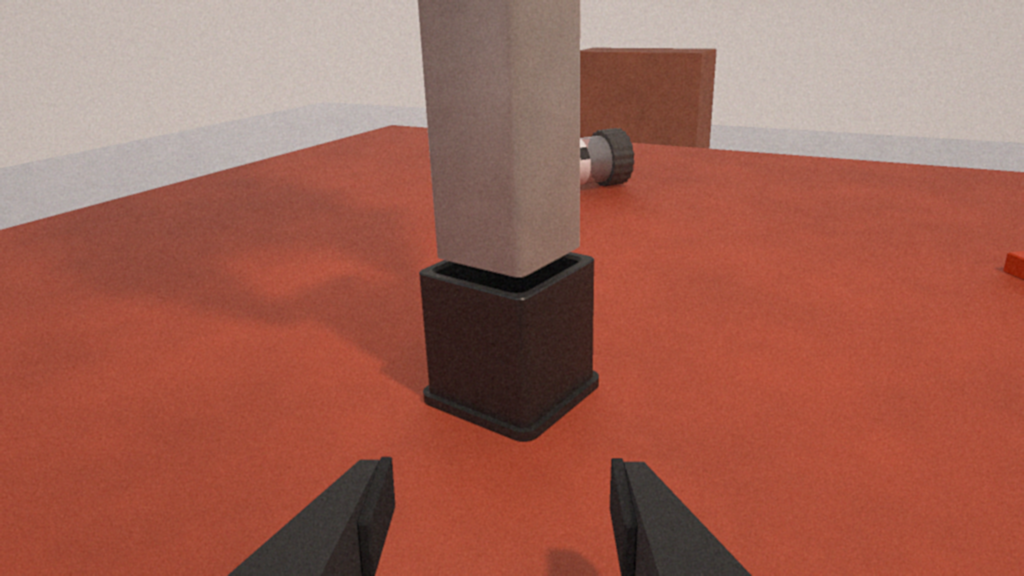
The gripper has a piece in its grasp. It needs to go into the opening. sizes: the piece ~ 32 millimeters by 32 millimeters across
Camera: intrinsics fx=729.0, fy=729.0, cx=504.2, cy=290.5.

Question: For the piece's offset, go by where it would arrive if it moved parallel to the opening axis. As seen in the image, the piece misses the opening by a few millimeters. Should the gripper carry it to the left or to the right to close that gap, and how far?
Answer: To the left, 0.6 mm

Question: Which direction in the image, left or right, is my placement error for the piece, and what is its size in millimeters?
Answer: Right, 0.6 mm

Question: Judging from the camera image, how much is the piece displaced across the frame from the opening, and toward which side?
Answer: 0.6 mm toward the right
